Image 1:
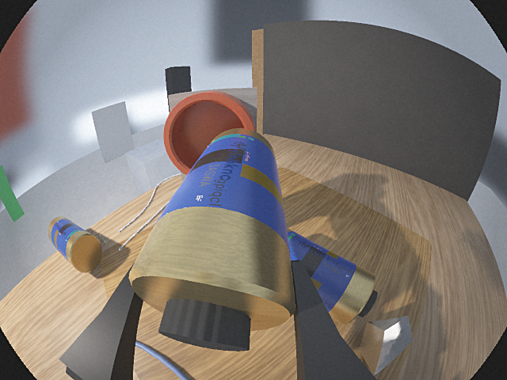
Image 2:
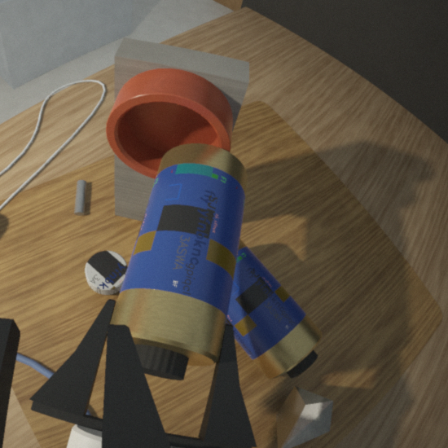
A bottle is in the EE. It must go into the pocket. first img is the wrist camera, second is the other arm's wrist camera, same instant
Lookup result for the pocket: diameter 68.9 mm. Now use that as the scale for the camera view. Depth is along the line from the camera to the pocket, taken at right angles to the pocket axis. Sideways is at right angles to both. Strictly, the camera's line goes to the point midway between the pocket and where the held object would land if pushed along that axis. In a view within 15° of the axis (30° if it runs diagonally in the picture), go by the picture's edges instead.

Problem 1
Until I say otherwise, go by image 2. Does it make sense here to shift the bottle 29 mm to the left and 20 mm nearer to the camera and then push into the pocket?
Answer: No. Tilt the bottle's rear end 2° to the right, pivoting on its leading end. Then make that move, and guide it straight in.
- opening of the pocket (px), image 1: (206, 141)
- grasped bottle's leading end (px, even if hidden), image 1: (240, 161)
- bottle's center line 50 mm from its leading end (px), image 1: (232, 193)
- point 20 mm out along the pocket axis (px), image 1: (200, 149)
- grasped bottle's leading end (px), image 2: (203, 172)
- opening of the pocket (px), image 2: (166, 143)
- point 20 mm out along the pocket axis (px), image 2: (161, 166)
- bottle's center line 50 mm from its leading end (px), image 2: (190, 233)
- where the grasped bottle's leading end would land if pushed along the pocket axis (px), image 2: (203, 170)
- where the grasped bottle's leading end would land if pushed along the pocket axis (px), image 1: (240, 161)
